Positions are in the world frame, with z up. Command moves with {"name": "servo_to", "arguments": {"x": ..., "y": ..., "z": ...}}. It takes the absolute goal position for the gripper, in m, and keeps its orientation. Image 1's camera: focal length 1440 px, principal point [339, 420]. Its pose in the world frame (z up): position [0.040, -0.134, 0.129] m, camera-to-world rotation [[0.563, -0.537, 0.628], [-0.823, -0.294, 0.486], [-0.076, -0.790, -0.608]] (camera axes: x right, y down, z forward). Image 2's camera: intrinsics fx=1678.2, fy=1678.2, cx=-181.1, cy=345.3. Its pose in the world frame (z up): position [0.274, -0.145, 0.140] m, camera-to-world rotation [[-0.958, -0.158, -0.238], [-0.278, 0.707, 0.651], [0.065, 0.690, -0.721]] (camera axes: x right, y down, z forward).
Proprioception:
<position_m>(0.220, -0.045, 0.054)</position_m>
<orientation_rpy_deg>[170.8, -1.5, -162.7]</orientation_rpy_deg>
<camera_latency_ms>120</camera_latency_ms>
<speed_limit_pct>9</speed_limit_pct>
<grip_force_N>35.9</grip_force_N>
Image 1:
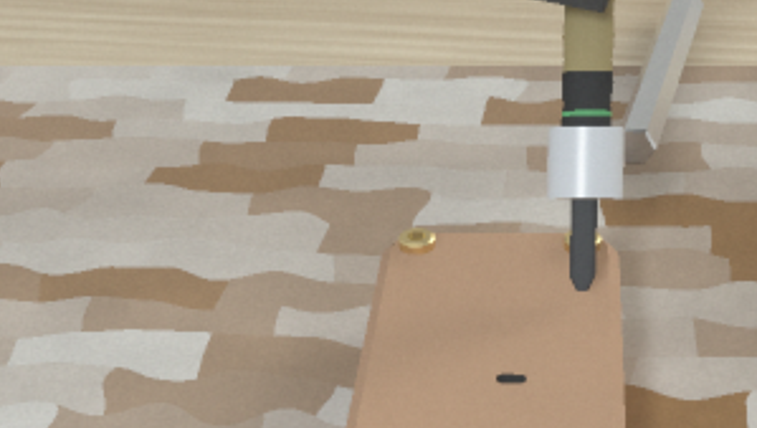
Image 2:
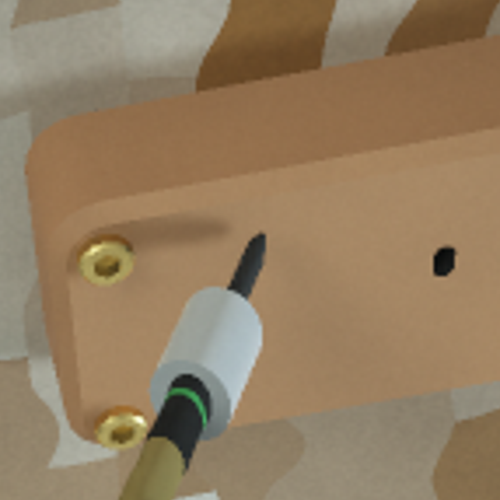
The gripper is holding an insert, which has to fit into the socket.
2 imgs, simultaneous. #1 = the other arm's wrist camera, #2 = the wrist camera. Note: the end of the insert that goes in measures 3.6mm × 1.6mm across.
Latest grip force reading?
35.9 N
